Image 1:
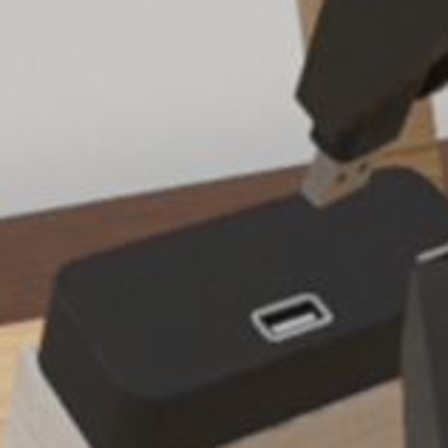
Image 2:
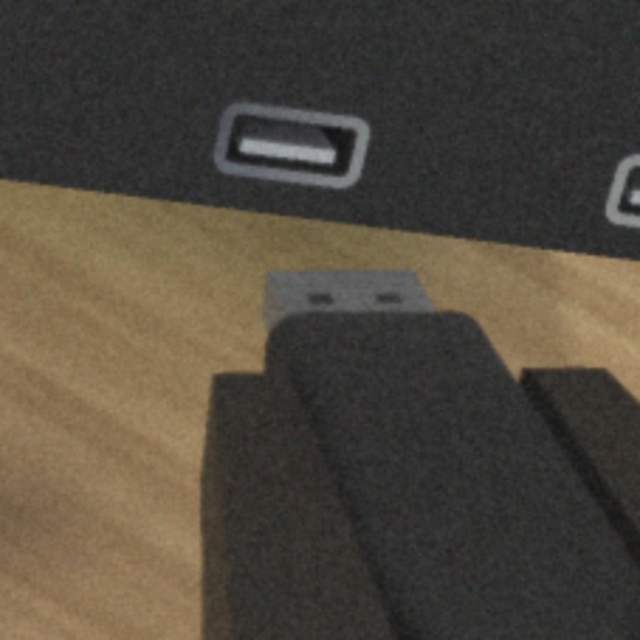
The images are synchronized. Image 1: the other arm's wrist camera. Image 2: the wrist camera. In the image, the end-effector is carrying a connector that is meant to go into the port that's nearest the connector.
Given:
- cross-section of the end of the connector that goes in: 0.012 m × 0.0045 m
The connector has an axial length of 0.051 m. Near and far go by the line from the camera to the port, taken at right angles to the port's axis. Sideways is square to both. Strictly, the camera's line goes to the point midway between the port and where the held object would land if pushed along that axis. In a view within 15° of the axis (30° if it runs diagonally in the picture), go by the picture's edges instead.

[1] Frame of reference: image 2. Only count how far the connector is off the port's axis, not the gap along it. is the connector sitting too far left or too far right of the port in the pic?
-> too far left
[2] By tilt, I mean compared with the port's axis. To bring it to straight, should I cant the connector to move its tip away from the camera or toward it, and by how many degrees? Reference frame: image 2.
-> Tip away from the camera, 2°
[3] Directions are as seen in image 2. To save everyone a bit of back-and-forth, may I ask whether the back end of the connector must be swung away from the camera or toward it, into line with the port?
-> Toward
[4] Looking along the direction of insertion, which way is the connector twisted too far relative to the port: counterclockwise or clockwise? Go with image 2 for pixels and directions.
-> counterclockwise
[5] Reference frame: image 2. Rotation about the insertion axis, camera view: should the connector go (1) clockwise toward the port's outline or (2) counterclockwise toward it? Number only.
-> 1
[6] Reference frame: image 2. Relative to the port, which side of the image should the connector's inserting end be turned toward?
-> Left
